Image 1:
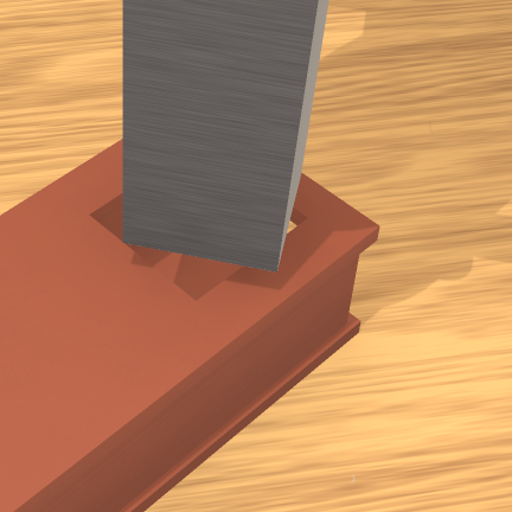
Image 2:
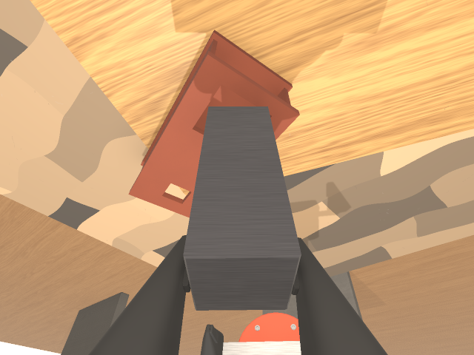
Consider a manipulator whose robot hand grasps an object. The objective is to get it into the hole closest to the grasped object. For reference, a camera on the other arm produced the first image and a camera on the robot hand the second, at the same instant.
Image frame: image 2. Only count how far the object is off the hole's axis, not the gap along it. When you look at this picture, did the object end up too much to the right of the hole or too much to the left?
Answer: right
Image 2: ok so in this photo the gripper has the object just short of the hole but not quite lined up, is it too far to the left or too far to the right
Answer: too far to the right
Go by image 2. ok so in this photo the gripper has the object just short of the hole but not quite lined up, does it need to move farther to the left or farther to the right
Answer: farther to the left
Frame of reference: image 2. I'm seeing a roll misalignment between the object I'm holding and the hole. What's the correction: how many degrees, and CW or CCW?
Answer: 34° CW
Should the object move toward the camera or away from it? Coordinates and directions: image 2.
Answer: toward
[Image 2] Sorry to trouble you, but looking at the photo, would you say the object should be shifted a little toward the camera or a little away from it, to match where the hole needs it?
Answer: toward
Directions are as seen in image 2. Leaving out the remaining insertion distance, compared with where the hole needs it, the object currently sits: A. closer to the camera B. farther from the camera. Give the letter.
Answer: B
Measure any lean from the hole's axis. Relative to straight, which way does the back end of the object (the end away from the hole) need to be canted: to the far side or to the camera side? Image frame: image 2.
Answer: Far side
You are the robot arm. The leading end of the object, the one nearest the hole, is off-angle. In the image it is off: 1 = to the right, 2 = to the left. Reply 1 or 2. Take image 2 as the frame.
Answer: 2
